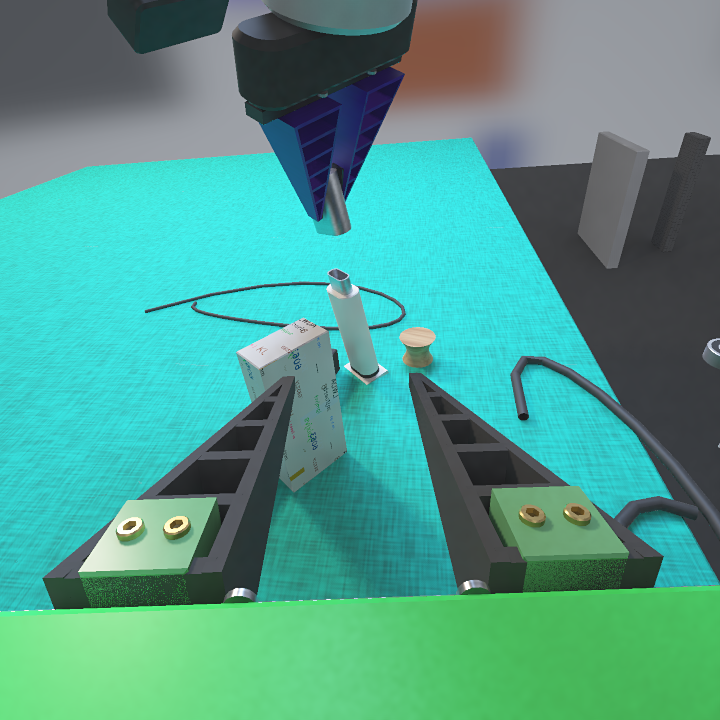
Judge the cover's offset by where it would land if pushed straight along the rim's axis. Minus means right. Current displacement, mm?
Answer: -5.2 mm
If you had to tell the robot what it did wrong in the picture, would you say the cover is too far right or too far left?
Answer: I'd say it's too far right.
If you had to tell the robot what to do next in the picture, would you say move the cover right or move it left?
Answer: I'd say move it left.
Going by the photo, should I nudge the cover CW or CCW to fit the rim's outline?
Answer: Nudge it 13° CW.
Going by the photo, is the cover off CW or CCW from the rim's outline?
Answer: It's off 13° CCW.
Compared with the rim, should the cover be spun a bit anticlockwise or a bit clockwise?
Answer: clockwise
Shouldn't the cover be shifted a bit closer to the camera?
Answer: Yes
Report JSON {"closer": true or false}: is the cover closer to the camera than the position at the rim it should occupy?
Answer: {"closer": false}
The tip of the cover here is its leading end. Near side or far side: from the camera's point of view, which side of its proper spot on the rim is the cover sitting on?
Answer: Far side
